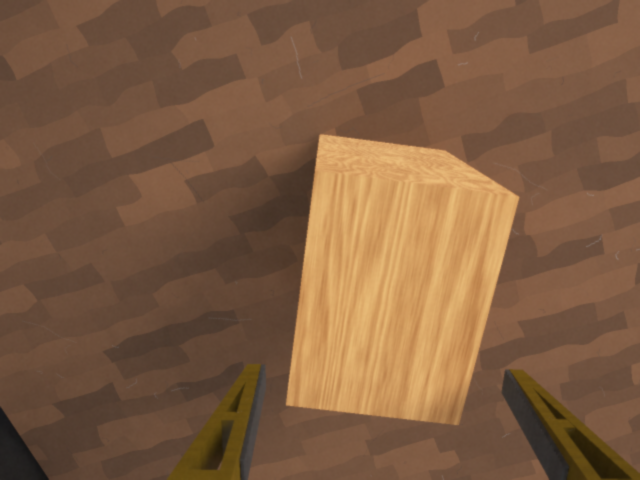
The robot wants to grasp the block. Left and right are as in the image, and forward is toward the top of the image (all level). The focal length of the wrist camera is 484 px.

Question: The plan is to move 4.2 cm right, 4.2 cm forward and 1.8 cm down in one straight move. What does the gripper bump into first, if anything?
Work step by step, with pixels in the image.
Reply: Path of the gripper's tip: (384, 378) to (516, 232)
Height above the table: 8.9 cm to 7.1 cm
After 1.2 cm, a finger hits the block at (291, 363).
Answer: The block
